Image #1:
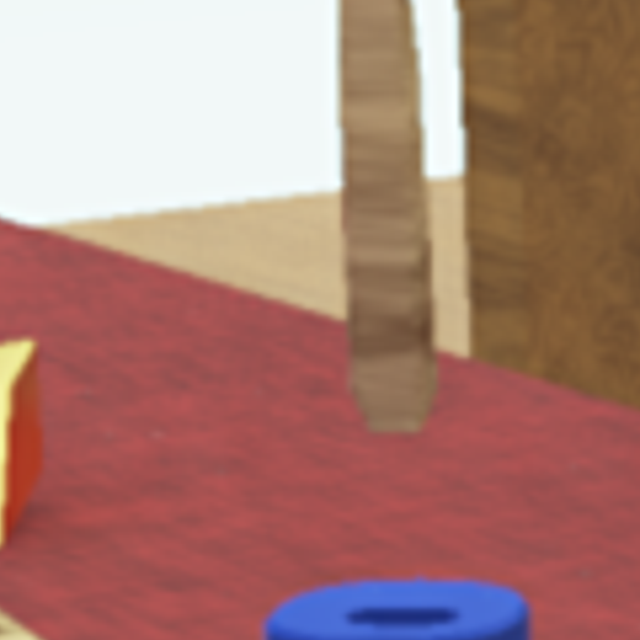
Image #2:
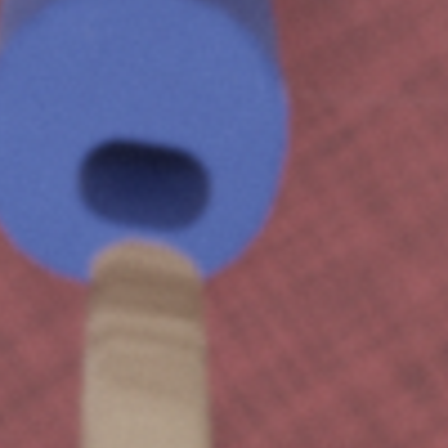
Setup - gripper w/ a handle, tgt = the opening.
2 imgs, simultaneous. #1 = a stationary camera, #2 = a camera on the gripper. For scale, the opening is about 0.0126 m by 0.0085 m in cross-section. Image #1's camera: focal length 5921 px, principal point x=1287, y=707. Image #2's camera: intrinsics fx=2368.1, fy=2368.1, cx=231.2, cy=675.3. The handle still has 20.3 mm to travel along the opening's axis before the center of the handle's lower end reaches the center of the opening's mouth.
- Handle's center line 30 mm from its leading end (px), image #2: x=146, y=421

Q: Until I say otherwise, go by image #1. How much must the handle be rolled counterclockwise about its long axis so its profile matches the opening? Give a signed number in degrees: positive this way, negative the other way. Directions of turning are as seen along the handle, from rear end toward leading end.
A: 0

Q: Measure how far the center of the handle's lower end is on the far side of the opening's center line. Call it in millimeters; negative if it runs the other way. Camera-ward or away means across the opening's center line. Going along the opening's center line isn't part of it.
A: 1.4
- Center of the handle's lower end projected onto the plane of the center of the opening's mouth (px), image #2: x=145, y=170
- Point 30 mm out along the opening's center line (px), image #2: x=144, y=323
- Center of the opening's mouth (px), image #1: x=402, y=616
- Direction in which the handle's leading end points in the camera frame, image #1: [0.01, 0.97, 0.25]
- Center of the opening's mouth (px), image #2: x=144, y=185
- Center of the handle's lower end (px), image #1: x=396, y=429
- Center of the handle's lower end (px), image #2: x=145, y=259
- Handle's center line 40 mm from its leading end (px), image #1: x=377, y=57
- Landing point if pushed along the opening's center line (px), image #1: x=405, y=613

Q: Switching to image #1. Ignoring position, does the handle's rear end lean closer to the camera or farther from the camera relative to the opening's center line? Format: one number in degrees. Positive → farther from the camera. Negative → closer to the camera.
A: 0

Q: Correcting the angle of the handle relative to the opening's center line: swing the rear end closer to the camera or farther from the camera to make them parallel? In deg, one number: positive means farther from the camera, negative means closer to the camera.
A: 0
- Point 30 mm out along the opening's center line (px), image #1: x=388, y=342
